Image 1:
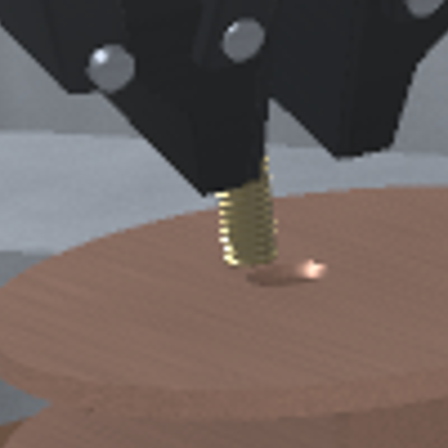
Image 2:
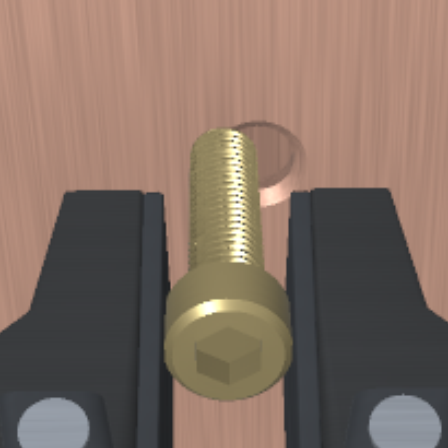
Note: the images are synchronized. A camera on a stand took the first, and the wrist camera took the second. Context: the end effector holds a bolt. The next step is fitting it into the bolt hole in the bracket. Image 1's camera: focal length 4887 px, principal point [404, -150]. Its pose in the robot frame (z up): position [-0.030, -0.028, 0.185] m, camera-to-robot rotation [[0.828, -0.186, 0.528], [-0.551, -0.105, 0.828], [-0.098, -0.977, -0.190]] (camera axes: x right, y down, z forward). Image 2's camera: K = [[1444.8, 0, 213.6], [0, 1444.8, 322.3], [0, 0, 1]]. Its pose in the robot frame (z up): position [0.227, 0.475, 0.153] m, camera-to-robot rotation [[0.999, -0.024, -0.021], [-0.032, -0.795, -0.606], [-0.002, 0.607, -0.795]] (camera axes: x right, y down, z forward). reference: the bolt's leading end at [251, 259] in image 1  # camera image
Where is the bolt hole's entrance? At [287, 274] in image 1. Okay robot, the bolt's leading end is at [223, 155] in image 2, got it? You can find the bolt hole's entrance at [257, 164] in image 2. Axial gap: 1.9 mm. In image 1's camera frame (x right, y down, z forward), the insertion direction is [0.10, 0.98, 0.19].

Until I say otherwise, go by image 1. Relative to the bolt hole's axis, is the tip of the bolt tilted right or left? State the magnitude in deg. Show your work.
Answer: Tip at [251, 259]
10 mm back along its center line: [242, 169]
If it were straight, that would be at [241, 169]
The difference has a component of 0.5 px right
At about 9.37 px/mm, that's 0.5 / 9.37 = 0.1 mm
Its tail end leans asin(0.1 / 10) = 1° that way, so its tip points left
So: left, 1 degree
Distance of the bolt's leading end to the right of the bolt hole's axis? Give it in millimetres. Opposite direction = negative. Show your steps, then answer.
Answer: Tip at [251, 259], bolt hole at [287, 274]
Gap along the axis ≈ 1.9 mm
Pushed straight in, it lands at [253, 277]
Its miss has a component of 34.4 px left
Scale that way ≈ 9.33 px/mm
Offset = 34.4 / 9.33 = 3.7 mm
So: -3.7
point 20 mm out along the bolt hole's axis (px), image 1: [268, 93]
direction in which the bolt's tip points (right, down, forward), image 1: [0.09, 0.98, 0.18]
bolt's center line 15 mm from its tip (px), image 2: [225, 252]
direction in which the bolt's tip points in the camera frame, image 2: [-0.01, -0.60, 0.80]
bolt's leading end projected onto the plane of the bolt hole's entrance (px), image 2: [223, 144]
